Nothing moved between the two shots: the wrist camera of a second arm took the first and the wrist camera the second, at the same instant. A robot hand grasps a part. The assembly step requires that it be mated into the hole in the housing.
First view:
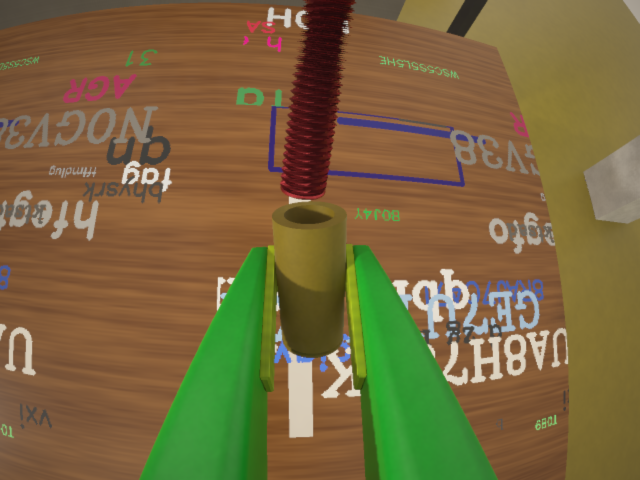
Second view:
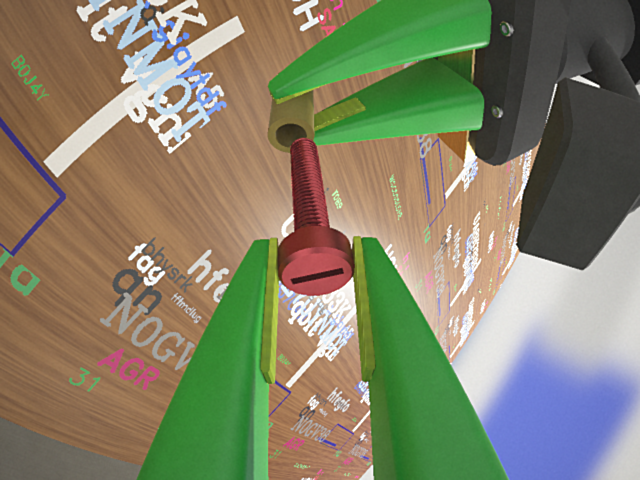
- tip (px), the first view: (302, 190)
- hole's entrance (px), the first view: (309, 213)
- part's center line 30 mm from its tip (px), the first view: (328, 9)
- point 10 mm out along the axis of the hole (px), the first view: (308, 161)
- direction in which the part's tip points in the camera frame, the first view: [-0.14, 0.84, 0.52]
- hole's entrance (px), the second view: (290, 135)
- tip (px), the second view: (303, 148)
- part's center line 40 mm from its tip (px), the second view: (314, 255)
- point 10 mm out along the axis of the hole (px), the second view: (289, 158)
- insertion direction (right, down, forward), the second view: [-0.02, -0.83, 0.55]
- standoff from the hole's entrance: 6 mm
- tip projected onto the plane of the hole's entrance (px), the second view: (303, 136)
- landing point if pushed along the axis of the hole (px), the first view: (303, 221)
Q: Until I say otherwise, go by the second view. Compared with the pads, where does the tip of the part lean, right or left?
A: left
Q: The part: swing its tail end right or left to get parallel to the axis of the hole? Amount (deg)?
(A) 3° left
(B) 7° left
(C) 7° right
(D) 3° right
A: A
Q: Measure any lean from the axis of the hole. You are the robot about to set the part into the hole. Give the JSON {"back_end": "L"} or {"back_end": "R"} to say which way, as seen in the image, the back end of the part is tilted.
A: {"back_end": "R"}
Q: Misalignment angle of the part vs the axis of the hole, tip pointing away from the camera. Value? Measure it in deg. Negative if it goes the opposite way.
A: 10
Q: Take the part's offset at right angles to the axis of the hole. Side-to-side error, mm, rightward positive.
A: 4 mm
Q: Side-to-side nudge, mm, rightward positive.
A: -4 mm
